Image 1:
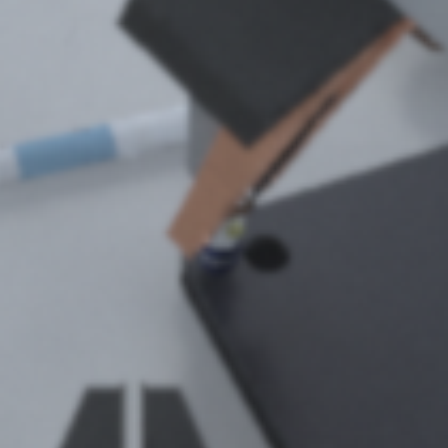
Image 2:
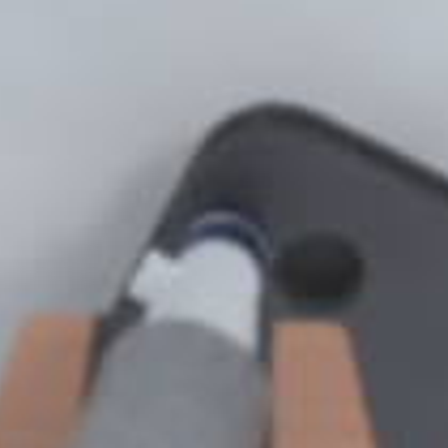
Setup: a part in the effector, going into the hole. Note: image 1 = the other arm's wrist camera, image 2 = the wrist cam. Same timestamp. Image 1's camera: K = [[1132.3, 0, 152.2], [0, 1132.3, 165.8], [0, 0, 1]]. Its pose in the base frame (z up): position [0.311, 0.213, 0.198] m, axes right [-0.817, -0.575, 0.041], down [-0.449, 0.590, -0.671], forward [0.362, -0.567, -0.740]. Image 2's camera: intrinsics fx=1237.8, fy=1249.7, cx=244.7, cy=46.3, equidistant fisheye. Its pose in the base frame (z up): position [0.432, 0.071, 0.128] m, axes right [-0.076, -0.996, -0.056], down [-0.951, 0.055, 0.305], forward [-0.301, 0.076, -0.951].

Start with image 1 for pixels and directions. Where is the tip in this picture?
[218, 258]
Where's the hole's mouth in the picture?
[266, 253]
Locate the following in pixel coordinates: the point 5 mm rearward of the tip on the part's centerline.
[219, 244]
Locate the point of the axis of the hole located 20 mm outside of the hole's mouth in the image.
[277, 191]
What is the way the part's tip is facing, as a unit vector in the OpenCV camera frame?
[0.00, 0.64, 0.77]
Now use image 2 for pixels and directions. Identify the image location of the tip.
[229, 236]
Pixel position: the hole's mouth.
[318, 275]
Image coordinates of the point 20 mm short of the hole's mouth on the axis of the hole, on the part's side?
[318, 376]
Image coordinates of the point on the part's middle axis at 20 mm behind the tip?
[200, 334]
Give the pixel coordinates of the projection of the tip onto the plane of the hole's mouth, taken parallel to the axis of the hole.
[231, 224]
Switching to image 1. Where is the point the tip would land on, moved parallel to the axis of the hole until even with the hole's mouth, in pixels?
[217, 266]
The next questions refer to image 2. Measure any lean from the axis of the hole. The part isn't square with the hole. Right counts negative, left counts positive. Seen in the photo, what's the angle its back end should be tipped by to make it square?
-4°
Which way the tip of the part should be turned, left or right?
It should be turned to the left.
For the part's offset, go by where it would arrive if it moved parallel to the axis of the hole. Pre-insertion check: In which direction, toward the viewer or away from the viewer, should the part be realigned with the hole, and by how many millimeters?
Away from the viewer, 5.3 mm
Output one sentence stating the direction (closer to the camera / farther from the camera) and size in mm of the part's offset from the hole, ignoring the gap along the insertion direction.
The part is 5.3 mm closer to the camera.
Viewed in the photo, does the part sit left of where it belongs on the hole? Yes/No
Yes
